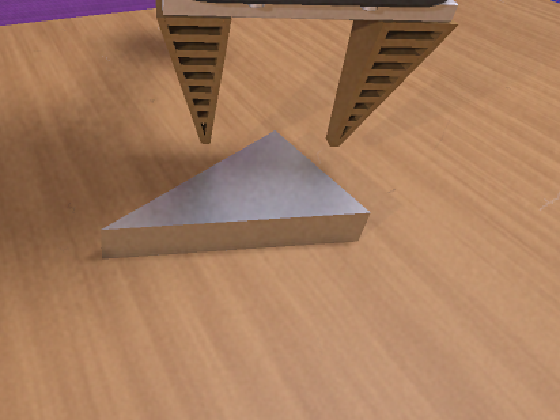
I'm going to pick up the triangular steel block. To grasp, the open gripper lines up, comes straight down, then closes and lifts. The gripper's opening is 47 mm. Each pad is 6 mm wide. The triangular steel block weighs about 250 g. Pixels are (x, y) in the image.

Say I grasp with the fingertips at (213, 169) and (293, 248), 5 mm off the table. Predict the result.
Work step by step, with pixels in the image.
Way in: clear.
The fingers overlap it by 9 mm from their tips.
Width at the pads: 38 mm
Once gripped, the pads press on it about 20° from head-on.
Weight: about 250 g
Center of mass: (250, 200), 1 mm horizontally from the middle of where it's gripped
The pads can hold that.
Answer: It's held firmly, and lifts cleanly.
